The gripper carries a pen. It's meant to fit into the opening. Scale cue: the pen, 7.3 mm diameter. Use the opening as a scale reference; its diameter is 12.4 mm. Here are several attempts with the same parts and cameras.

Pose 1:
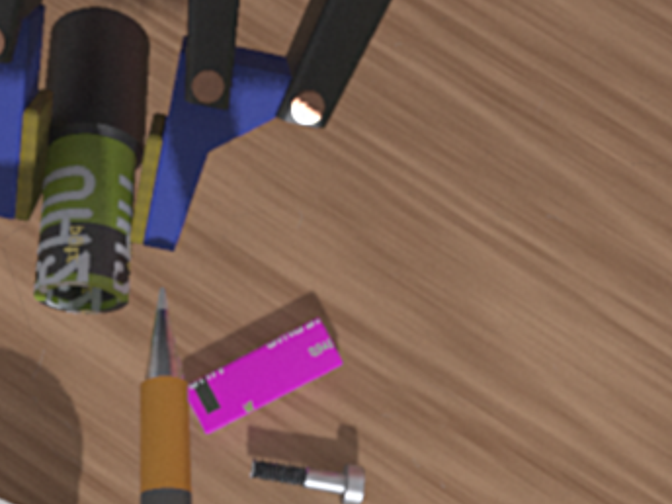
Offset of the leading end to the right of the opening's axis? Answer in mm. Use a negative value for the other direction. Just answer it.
13.2
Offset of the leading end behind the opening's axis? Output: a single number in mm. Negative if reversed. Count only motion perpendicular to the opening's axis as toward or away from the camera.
-7.6
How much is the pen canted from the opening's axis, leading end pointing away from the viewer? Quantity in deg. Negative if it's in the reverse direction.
9
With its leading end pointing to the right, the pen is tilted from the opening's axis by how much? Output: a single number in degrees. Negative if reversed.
-2
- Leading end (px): [162, 288]
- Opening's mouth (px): [81, 298]
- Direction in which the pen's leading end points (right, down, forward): [-0.02, -0.90, 0.44]

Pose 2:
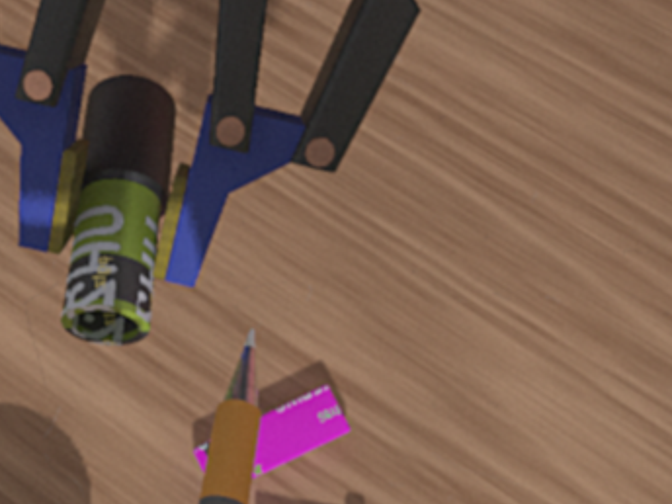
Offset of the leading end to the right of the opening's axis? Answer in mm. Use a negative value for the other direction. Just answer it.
26.1
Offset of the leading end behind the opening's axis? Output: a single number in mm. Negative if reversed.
-4.4
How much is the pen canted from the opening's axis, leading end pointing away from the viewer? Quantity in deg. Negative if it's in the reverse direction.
10
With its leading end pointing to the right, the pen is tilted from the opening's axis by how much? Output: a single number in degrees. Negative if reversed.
8
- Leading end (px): [252, 330]
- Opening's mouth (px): [105, 326]
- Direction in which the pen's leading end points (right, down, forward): [0.20, -0.79, 0.58]

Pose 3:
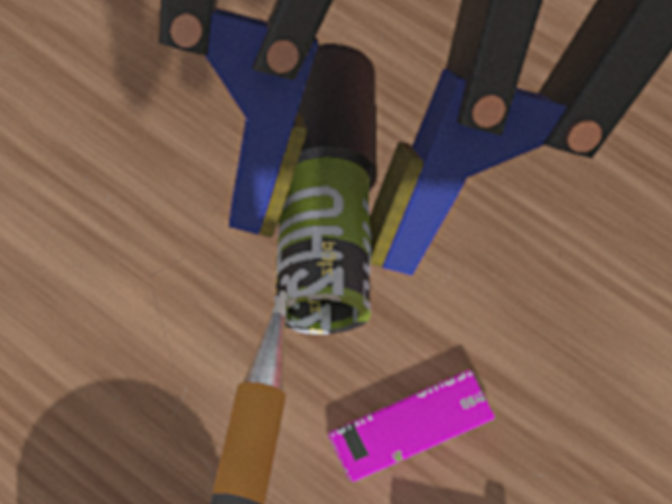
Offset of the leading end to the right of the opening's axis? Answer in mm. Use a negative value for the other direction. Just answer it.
-6.3
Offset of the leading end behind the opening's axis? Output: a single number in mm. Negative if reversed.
-13.0
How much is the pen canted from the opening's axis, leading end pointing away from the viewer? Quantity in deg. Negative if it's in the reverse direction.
2
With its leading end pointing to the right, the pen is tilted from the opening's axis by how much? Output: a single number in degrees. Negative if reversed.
8
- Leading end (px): [283, 292]
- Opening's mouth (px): [321, 315]
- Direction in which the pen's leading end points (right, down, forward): [0.25, -0.89, 0.39]

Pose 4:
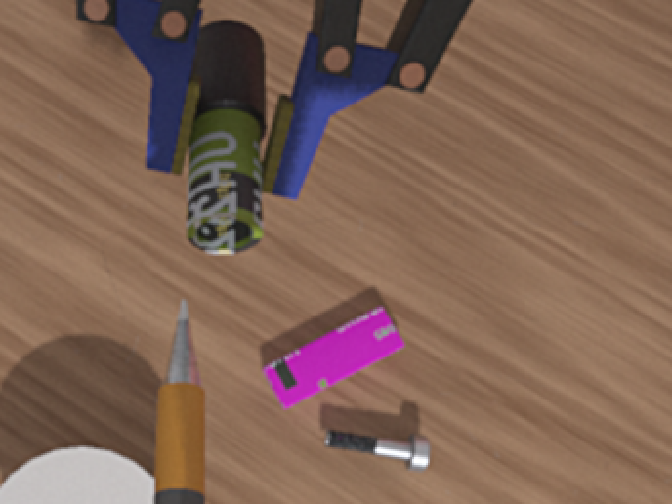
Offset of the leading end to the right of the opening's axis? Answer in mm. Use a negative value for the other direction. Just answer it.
-7.3
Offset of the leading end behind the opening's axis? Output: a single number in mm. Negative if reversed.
-23.9
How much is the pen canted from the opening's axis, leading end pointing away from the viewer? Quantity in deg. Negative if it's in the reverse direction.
5
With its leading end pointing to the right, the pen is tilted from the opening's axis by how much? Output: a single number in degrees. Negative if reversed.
0
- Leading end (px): [183, 300]
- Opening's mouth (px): [224, 234]
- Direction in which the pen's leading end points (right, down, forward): [0.03, -0.86, 0.50]

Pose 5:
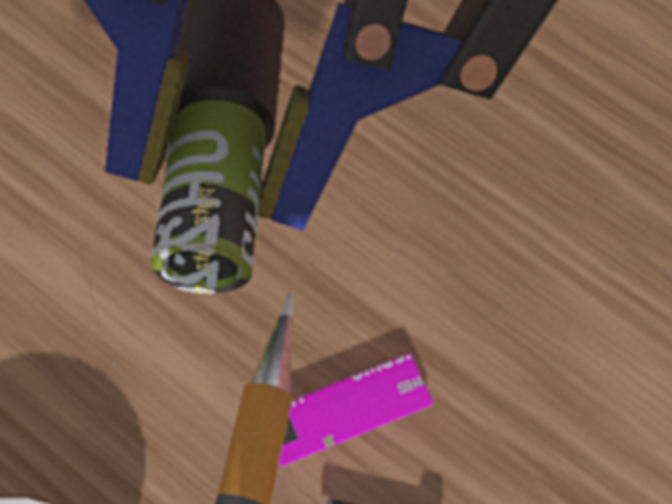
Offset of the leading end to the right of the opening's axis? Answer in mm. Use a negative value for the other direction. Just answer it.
14.3
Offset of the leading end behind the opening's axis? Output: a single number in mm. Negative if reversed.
0.9
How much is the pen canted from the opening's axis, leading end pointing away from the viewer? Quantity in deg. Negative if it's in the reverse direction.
1
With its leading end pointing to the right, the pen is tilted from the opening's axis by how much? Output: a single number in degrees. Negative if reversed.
8
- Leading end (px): [291, 293]
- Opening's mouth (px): [201, 269]
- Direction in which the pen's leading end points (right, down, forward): [0.27, -0.88, 0.39]

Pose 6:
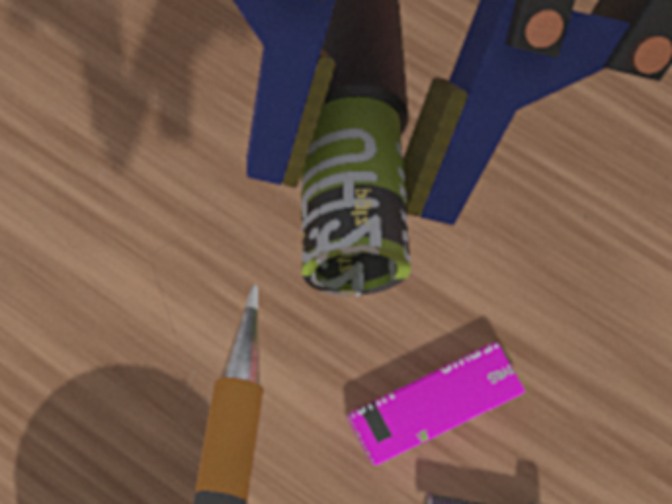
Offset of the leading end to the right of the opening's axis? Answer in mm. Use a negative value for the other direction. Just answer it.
-15.2
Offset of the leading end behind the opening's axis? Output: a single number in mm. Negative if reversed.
0.0
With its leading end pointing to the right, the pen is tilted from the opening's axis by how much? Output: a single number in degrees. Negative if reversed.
7
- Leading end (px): [254, 285]
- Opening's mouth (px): [355, 272]
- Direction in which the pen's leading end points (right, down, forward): [0.19, -0.90, 0.39]

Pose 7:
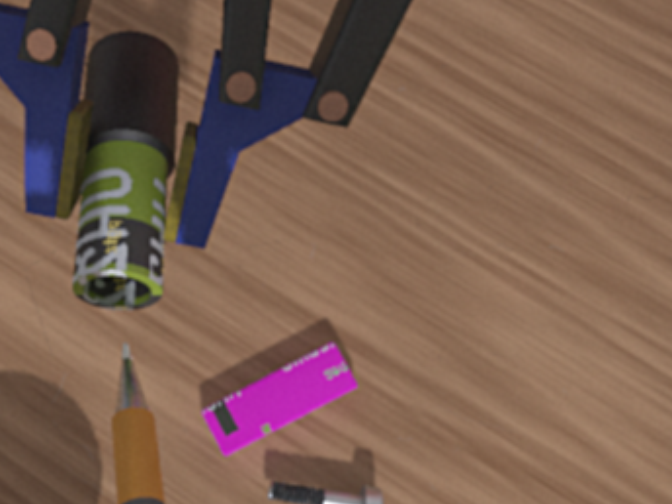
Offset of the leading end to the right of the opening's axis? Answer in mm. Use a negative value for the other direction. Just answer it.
2.0
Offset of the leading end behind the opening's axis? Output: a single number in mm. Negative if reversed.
5.7
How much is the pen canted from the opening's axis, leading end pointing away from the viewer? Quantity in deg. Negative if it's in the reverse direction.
19
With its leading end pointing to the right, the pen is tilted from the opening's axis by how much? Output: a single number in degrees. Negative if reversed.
-7
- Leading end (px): [125, 343]
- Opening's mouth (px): [117, 291]
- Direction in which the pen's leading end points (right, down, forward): [-0.11, -0.74, 0.66]

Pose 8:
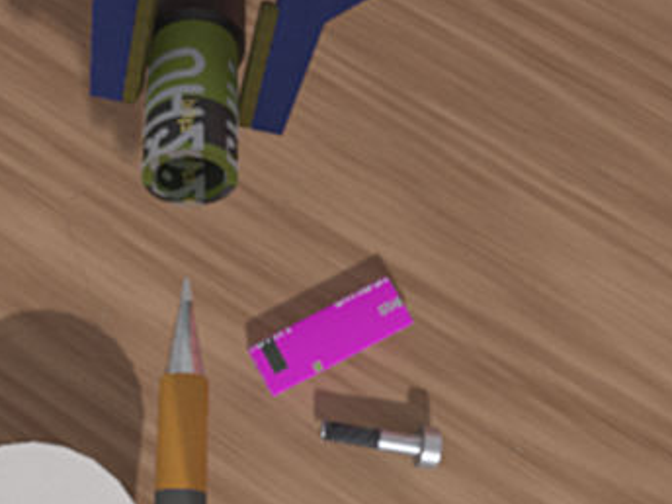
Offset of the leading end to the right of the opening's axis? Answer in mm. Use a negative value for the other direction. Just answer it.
0.0
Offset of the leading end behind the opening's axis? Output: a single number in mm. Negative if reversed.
0.0
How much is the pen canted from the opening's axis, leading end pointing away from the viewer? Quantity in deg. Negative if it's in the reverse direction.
0
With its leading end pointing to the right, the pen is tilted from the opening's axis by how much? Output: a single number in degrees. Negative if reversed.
0
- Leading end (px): [186, 278]
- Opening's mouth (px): [189, 179]
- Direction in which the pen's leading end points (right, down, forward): [0.04, -0.92, 0.39]
